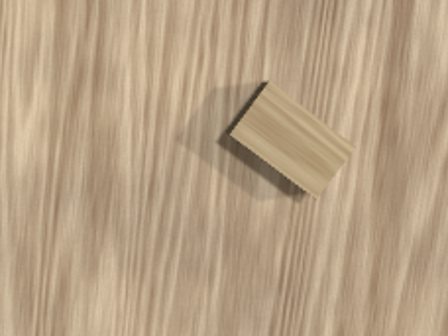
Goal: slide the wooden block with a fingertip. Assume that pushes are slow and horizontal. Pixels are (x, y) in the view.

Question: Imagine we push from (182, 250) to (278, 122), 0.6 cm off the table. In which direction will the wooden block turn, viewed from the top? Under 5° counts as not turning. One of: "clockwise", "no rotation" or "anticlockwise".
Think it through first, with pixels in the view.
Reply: In the view, it goes mostly up.
The center of mass is at (289, 139).
The push's line passes left of the center of mass.
Pushing up, left of the center of mass, turns it clockwise.
Answer: clockwise
